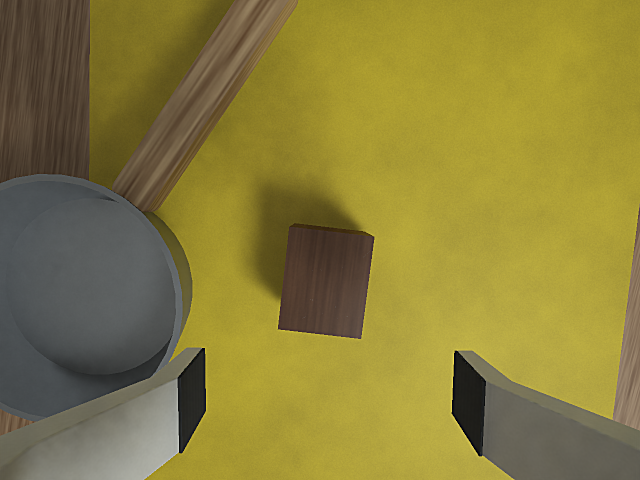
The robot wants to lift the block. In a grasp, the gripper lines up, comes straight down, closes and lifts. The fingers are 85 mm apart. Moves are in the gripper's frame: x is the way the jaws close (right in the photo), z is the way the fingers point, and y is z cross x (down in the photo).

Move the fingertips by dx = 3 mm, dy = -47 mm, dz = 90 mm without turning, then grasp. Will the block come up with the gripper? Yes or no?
Yes

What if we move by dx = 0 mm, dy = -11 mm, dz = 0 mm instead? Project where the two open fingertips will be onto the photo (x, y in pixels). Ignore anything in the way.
(205, 349) and (454, 352)

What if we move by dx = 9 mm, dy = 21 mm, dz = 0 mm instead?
(232, 437) and (476, 440)

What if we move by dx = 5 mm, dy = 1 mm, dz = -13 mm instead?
(210, 400) and (484, 403)

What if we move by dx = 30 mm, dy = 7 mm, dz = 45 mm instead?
(299, 352) and (483, 354)
